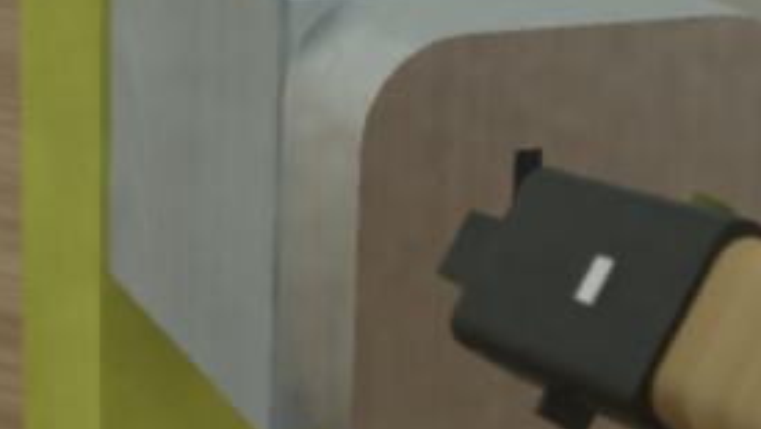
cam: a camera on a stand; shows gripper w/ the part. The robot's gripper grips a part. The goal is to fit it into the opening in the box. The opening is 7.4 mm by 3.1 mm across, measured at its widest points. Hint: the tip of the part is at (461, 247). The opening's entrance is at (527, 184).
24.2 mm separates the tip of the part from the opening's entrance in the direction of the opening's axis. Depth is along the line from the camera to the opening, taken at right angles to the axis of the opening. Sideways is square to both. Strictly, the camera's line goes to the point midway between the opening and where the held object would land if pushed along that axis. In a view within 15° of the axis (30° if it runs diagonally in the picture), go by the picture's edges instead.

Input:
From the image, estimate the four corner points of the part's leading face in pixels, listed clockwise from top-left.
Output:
(469, 208), (489, 220), (454, 285), (434, 273)

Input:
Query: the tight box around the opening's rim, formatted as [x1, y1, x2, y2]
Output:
[511, 147, 542, 220]

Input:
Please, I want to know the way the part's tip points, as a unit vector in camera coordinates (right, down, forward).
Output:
[-0.38, -0.09, 0.92]

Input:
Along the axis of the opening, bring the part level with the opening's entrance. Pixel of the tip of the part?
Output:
(354, 168)

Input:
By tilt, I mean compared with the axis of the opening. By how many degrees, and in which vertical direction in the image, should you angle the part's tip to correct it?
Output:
7° up

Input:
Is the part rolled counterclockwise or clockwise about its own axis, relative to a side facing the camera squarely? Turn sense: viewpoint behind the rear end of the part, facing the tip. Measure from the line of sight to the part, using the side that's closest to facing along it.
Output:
clockwise

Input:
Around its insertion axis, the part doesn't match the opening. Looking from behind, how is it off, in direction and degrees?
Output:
Clockwise by 34°

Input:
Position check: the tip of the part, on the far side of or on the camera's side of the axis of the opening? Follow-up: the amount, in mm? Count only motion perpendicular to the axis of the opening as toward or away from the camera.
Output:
camera's side, 17 mm

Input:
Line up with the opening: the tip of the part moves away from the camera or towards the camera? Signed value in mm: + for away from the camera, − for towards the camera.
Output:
17

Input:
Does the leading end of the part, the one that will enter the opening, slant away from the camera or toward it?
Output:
away

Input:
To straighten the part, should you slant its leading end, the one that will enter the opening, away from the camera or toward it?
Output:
toward

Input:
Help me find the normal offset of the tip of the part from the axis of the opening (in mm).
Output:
19 mm
